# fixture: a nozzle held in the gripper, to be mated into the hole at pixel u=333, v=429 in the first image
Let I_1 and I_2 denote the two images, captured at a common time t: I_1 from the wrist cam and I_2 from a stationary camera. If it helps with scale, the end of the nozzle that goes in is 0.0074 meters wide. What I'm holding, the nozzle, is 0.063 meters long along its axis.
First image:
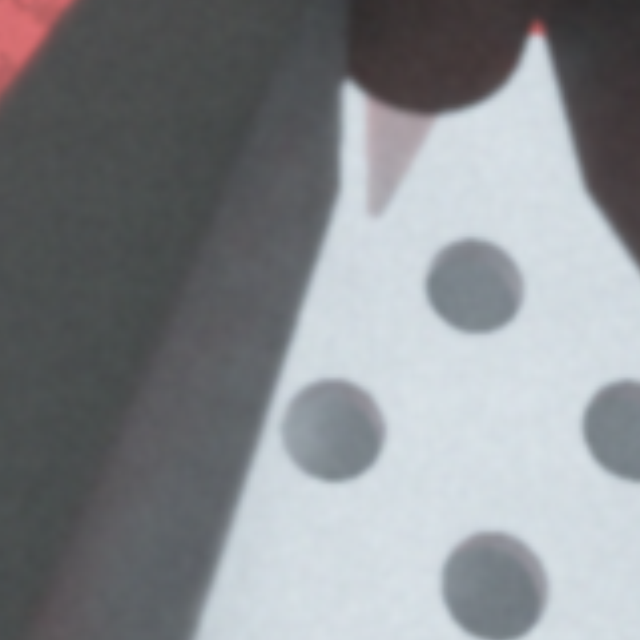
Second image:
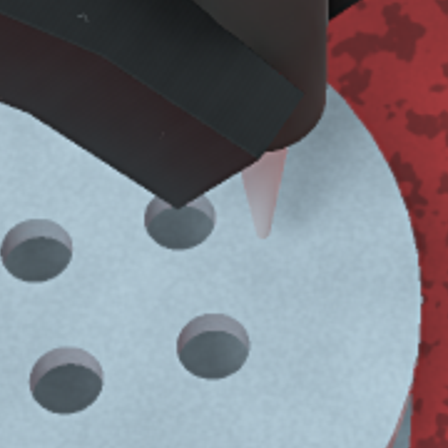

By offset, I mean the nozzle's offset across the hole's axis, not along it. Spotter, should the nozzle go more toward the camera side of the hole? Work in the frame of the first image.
Yes
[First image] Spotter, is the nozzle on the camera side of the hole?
No
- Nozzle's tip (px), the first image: (375, 209)
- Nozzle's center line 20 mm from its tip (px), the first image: (407, 87)
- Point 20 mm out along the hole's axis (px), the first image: (358, 338)
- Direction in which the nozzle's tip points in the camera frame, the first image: [-0.08, 0.53, 0.84]
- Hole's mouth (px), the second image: (179, 218)
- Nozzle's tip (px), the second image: (263, 232)
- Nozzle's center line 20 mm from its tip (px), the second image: (261, 140)
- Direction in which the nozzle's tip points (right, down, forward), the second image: [-0.04, 0.51, 0.86]
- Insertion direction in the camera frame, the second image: [-0.04, 0.51, 0.86]
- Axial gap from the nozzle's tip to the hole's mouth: 12.6 mm
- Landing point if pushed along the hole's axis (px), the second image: (264, 285)
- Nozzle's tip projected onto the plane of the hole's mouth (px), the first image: (359, 273)
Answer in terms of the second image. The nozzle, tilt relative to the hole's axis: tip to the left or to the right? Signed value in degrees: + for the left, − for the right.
0
